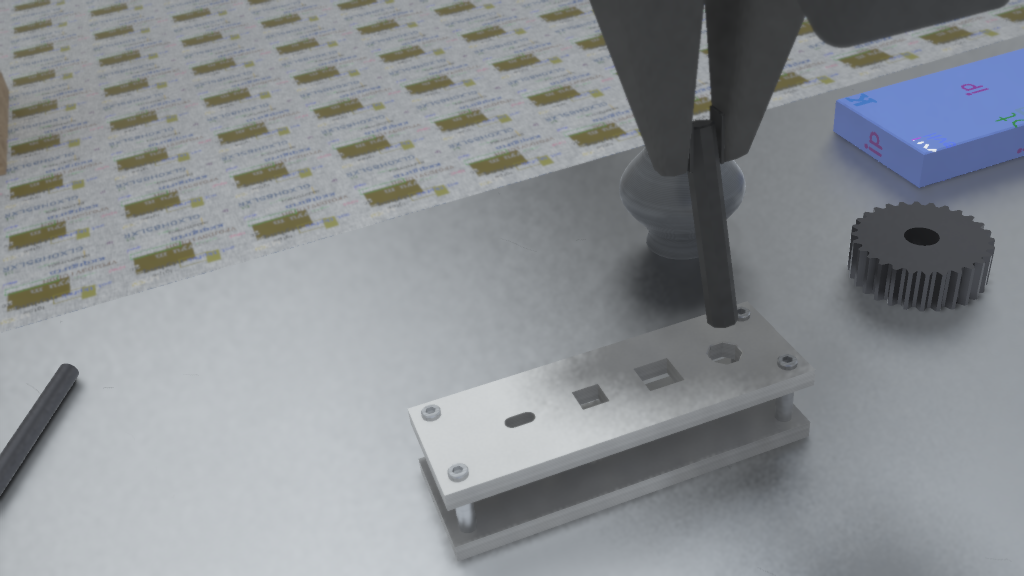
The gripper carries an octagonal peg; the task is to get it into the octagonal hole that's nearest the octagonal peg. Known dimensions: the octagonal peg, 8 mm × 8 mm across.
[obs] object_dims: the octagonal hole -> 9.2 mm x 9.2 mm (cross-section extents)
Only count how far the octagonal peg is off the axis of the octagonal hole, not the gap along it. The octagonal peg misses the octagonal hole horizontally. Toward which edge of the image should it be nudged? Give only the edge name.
right
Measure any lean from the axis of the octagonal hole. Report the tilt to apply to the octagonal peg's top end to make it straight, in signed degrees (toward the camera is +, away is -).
+12°
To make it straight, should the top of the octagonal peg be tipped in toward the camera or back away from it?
It should be tipped 12 degrees in toward the camera.
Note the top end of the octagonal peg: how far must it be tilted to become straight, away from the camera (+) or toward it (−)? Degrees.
-12°
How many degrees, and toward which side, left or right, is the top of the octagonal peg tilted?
8 degrees, left
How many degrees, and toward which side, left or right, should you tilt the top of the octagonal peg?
8 degrees, right
